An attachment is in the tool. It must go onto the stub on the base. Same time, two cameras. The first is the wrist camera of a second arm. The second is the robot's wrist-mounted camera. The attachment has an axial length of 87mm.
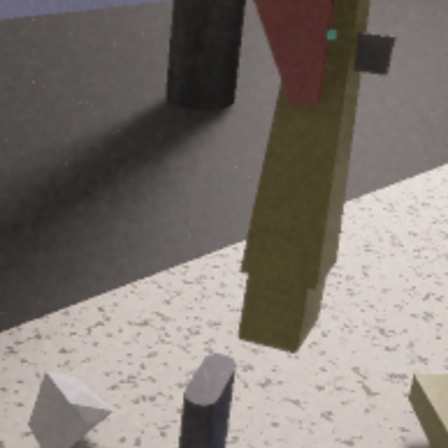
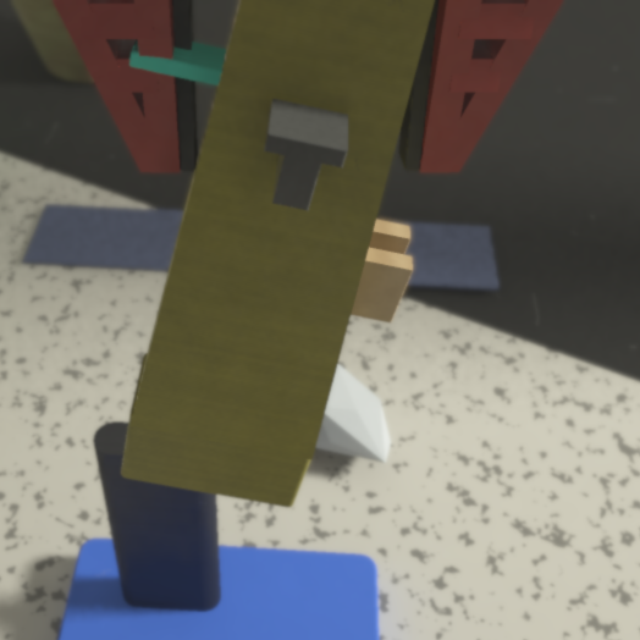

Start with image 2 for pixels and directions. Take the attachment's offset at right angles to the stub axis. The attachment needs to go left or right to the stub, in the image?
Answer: Left
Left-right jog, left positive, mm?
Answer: 8.4 mm
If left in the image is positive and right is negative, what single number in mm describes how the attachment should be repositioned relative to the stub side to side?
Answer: +8.4 mm
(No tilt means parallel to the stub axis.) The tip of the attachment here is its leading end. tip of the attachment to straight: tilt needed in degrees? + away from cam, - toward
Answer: -2°
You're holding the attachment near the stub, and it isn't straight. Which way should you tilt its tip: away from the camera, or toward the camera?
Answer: toward
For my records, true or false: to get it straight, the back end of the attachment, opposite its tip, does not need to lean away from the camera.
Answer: False
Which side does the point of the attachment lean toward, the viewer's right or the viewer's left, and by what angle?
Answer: The viewer's left, 11°
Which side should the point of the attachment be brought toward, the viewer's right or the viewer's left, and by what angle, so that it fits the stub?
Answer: The viewer's right, 11°
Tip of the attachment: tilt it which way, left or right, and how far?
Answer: 11° to the right
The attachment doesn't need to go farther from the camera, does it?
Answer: Yes, it does.
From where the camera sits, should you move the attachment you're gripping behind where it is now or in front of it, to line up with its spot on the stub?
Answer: Behind
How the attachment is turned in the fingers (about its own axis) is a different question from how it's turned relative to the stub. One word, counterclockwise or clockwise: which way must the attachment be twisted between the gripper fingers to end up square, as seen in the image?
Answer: counterclockwise
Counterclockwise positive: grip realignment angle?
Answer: +5°
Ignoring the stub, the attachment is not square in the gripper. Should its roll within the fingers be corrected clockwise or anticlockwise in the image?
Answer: Anticlockwise
